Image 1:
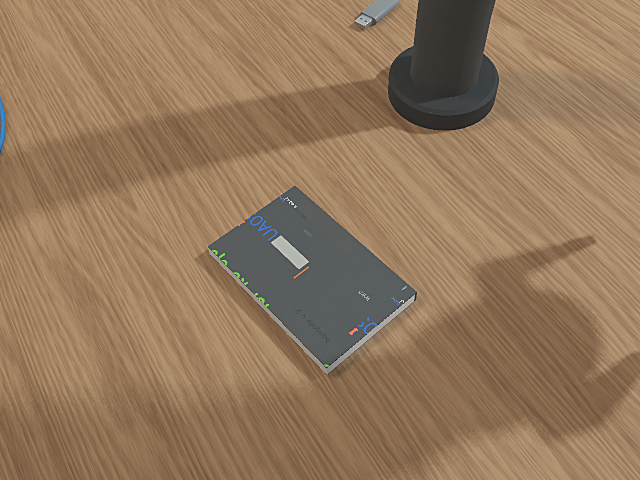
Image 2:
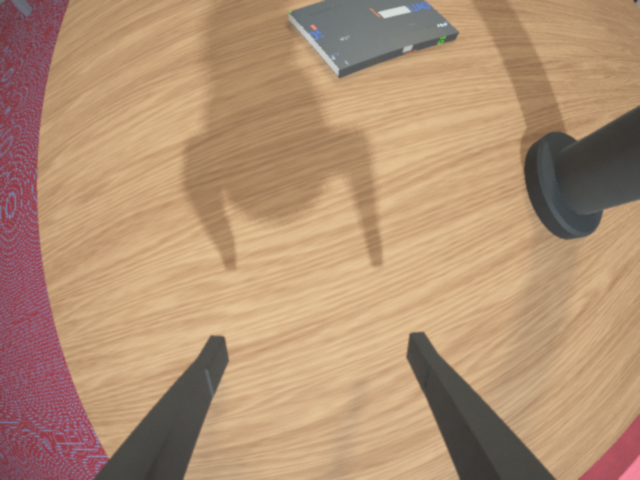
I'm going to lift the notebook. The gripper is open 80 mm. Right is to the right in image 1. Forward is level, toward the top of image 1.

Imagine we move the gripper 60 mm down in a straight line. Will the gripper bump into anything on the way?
Yes.
